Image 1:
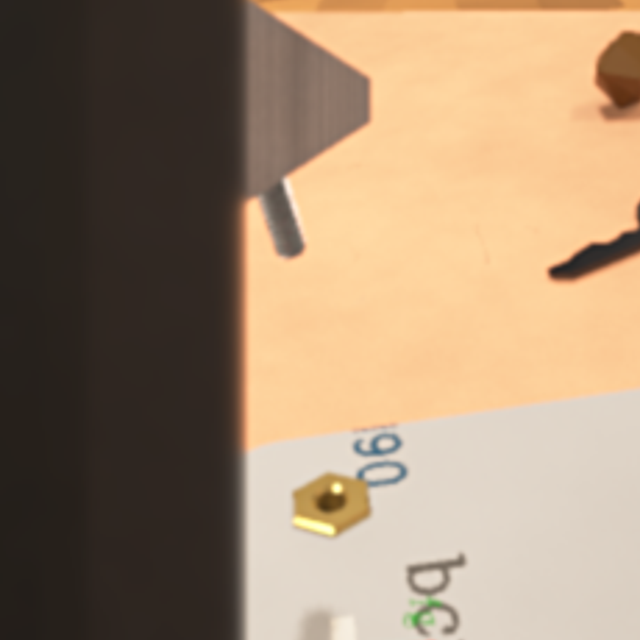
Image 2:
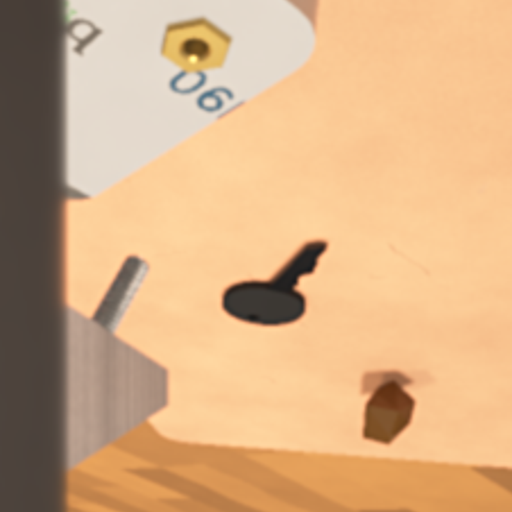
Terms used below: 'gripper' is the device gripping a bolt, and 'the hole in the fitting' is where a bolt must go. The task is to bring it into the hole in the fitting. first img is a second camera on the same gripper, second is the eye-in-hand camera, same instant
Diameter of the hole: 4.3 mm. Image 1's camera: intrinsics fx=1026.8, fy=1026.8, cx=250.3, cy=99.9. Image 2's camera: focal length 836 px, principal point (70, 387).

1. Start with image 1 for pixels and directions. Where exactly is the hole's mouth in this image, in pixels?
(330, 498)
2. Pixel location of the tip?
(291, 248)
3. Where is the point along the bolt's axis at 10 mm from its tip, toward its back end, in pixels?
(272, 190)
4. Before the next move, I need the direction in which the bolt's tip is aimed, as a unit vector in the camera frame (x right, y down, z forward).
[0.24, 0.75, 0.62]
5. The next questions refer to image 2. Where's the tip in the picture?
(137, 264)
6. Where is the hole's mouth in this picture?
(194, 50)
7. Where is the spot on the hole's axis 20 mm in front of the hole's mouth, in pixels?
(176, 155)
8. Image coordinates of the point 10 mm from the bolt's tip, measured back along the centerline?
(109, 312)
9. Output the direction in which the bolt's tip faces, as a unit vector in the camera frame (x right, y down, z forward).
[0.42, -0.75, 0.51]
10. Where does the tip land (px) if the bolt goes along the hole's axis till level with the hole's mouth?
(177, 47)
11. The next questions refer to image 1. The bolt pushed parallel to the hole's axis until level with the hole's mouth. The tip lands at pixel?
(342, 509)
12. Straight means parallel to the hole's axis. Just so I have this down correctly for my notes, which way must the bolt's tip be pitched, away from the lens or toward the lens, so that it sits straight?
Toward
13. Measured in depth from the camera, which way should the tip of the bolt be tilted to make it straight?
Toward the camera
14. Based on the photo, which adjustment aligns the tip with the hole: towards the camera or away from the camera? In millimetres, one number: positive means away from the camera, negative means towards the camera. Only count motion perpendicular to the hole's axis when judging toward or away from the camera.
2.4
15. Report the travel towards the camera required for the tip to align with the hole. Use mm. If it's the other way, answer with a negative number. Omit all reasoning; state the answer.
-2.4
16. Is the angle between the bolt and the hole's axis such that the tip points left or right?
right
